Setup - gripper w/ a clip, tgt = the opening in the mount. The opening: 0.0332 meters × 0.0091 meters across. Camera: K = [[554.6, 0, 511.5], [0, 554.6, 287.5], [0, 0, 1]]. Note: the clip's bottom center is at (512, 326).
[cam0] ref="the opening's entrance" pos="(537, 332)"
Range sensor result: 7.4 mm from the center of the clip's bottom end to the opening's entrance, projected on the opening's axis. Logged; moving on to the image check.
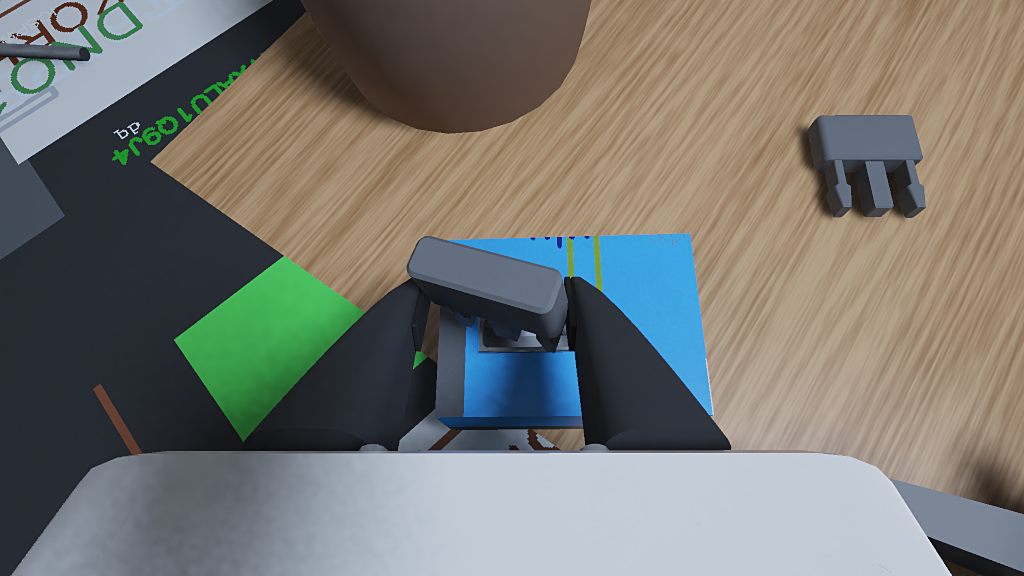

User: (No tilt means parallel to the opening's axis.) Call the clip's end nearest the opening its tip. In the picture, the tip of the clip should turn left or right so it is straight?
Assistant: left
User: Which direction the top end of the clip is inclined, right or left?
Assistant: It is inclined to the left.
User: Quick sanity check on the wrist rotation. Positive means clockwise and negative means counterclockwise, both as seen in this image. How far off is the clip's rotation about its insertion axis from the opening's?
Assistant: 20.1°
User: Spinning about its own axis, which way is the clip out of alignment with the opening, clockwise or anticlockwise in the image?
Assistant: It's out clockwise.
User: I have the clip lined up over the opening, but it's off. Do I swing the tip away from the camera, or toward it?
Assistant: Away from the camera.
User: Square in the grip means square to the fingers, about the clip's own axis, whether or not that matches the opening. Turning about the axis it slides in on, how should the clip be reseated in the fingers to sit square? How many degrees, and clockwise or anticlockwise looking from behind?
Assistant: 20.2 degrees anticlockwise
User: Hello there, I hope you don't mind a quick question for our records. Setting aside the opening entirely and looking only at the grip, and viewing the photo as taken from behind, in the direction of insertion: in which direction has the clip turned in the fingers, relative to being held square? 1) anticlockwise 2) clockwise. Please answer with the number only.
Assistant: 2
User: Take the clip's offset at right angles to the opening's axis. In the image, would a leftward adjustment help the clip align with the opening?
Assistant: No
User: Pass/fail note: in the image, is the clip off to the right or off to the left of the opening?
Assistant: Off to the left
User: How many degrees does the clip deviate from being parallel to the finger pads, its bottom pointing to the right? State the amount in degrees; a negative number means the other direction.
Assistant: 9.7
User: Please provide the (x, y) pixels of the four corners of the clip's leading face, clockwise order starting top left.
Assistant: (471, 300), (563, 327), (555, 353), (462, 325)
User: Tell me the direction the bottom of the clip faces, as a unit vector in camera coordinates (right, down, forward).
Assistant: [0.17, 0.37, 0.91]
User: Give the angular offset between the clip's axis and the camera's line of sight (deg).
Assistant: 20.8°
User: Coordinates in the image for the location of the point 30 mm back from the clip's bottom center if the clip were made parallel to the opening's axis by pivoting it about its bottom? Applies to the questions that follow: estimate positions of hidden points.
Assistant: (504, 289)
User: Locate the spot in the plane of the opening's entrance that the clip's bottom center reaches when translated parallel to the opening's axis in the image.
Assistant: (513, 333)
